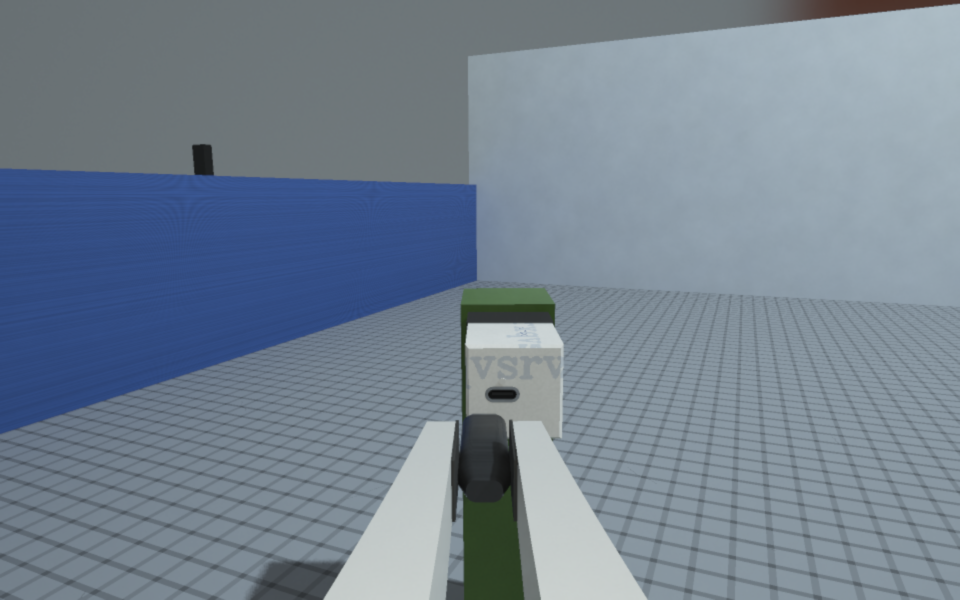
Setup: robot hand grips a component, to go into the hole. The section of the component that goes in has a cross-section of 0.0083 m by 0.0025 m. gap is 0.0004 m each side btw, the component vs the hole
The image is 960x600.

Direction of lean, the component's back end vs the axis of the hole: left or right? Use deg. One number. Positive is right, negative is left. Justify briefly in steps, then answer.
Tip at (484, 417)
30 mm back along its center line: (484, 465)
If it were straight, that would be at (484, 465)
The difference has a component of 0.0 px left
At about 4.36 px/mm, that's 0.0 / 4.36 = 0.0 mm
Its back end leans asin(0.0 / 30) = 0° that way
=> 0
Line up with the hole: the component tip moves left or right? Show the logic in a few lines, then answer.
Tip at (484, 417), hole at (502, 394)
Gap along the axis ≈ 21.5 mm
Pushed straight in, it lands at (483, 392)
Its miss has a component of 18.3 px left
Scale that way ≈ 3.19 px/mm
Offset = 18.3 / 3.19 = 5.7 mm
=> right
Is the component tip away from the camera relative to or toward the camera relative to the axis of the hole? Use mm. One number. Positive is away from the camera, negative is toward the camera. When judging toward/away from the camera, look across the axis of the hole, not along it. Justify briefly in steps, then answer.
Tip at (484, 417), hole at (502, 394)
Gap along the axis ≈ 21.5 mm
Pushed straight in, it lands at (483, 392)
Its miss has a component of 2.8 px toward the camera
Scale that way ≈ 3.06 px/mm
Offset = 2.8 / 3.06 = 0.9 mm
=> -0.9
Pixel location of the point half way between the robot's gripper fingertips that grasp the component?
(484, 446)
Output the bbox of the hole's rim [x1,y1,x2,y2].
[488, 389, 516, 399]
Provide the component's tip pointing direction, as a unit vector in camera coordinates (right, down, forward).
[0.00, -0.17, 0.99]
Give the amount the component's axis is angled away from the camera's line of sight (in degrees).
21
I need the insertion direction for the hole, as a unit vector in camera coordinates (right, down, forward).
[0.00, -0.17, 0.99]
